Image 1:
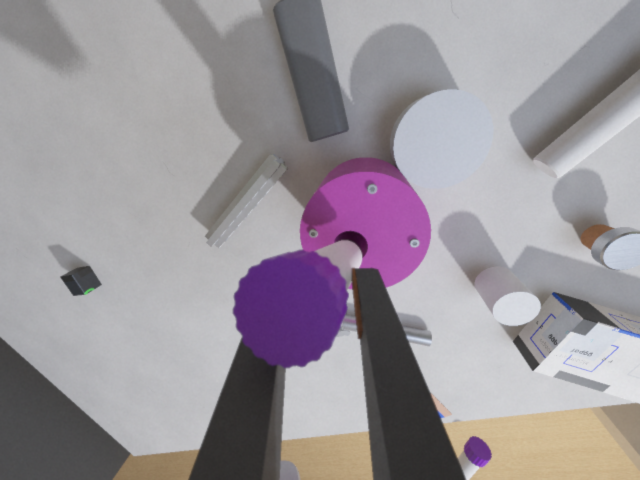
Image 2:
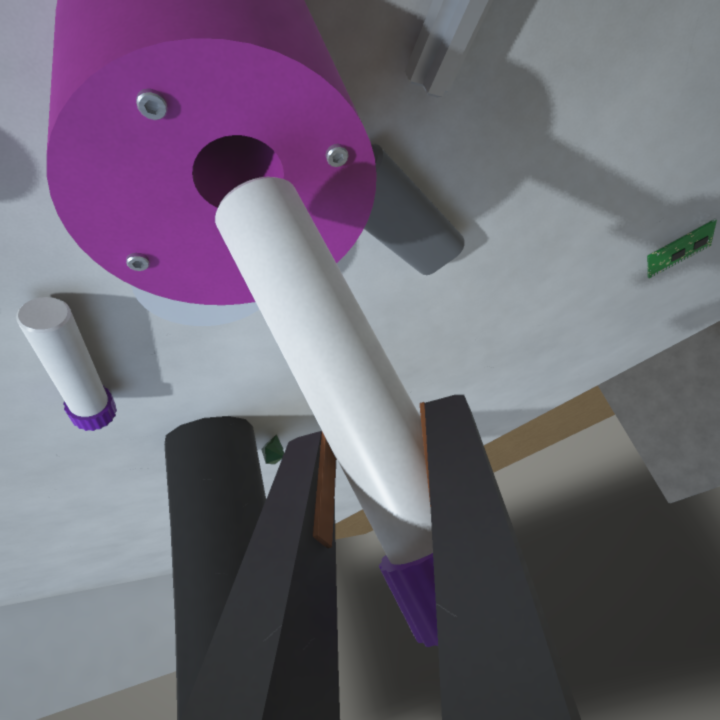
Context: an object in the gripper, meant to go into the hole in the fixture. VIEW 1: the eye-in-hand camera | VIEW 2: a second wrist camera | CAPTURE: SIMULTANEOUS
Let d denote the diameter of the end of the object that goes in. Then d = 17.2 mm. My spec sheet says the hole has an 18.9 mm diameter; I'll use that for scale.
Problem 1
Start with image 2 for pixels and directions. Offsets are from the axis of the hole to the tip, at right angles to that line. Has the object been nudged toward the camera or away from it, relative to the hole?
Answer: Toward it
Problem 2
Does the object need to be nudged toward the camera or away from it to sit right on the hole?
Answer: Away from it
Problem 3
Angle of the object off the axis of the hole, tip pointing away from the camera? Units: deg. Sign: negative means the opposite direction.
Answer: -17
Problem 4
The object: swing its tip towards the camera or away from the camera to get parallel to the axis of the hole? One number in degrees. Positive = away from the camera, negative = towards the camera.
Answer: 17
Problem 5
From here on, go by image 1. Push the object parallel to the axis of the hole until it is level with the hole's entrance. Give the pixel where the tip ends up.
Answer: [346, 247]
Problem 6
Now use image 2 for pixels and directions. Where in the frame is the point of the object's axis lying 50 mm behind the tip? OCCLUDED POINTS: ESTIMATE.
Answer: [373, 426]
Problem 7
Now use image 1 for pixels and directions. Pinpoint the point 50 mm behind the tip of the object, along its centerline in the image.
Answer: [323, 276]
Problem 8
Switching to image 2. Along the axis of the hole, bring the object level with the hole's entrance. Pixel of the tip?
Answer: [246, 169]
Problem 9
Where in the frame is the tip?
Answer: [254, 204]
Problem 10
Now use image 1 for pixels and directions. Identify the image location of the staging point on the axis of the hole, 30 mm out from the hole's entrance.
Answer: [347, 276]
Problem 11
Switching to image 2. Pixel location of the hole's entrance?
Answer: [239, 177]
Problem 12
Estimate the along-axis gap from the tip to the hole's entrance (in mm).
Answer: 11 mm
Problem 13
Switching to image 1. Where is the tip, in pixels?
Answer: [345, 257]
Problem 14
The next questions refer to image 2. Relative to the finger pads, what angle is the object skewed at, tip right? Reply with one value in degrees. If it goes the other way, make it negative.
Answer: -13
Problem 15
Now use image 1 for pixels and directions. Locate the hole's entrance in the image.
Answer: [350, 246]
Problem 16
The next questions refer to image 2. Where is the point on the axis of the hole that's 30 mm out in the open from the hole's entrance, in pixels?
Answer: [265, 284]
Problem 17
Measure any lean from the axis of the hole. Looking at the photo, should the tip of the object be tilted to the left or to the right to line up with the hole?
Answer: To the right.
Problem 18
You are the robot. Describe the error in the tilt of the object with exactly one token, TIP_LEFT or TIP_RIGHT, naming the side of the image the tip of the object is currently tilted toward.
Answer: TIP_LEFT
